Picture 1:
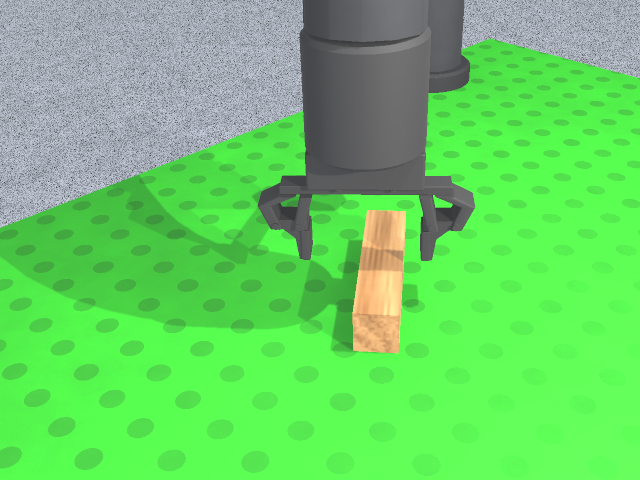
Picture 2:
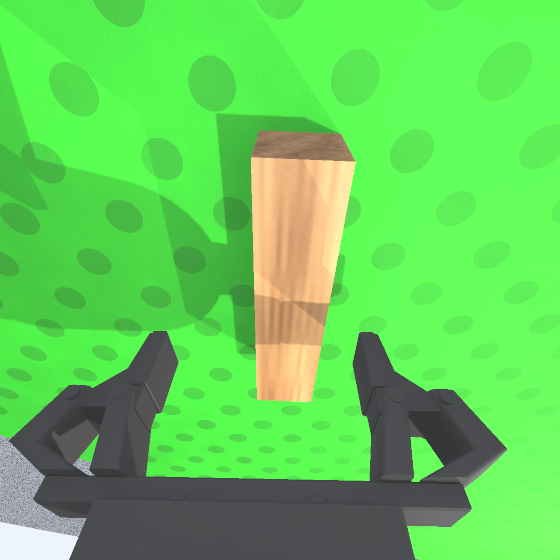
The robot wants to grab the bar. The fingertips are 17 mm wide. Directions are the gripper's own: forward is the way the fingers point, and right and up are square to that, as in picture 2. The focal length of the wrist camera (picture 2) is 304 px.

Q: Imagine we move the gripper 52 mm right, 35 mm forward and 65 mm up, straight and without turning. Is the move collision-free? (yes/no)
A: no

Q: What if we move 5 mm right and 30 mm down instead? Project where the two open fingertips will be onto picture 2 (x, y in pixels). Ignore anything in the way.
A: (199, 389) and (356, 390)

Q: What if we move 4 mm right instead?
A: (182, 347) and (364, 348)

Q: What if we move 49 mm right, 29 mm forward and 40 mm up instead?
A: (296, 223) and (486, 222)

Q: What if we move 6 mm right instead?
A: (189, 347) and (371, 348)

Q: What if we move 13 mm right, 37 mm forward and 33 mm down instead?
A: (230, 332) and (360, 333)

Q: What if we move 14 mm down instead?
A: (181, 368) and (350, 369)
